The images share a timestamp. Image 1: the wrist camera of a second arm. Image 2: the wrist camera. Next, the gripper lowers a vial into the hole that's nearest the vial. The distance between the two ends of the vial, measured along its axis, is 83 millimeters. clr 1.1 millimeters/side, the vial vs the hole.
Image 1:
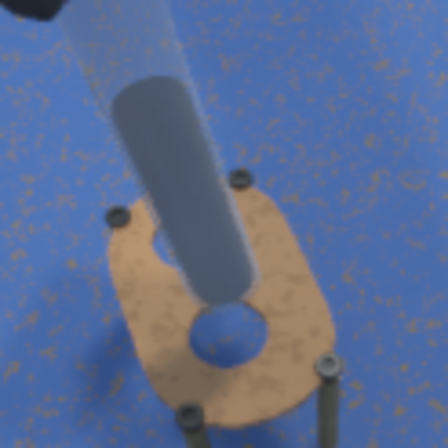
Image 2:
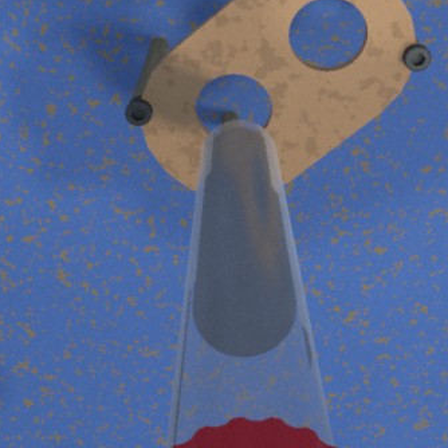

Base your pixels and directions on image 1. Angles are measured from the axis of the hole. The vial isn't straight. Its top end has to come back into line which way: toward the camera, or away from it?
toward

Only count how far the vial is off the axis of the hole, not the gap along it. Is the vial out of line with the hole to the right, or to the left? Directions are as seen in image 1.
right

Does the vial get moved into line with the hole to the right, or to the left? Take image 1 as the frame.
left

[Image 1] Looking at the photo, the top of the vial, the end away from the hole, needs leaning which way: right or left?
right

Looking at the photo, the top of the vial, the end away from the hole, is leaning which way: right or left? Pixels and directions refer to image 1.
left

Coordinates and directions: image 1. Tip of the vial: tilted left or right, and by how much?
Right by 8°

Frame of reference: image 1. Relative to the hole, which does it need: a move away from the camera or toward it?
toward

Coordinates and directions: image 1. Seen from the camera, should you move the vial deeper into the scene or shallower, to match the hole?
Shallower

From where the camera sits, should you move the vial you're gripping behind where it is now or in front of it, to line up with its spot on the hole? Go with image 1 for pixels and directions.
In front
